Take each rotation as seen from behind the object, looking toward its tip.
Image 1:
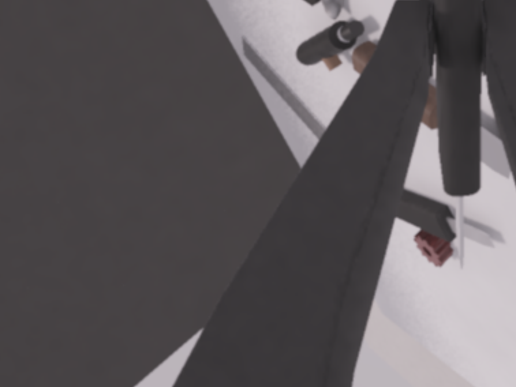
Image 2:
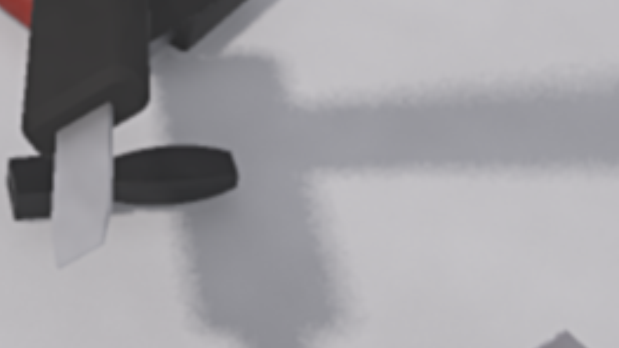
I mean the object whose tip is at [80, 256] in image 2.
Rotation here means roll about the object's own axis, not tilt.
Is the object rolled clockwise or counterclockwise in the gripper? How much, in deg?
counterclockwise, 6°
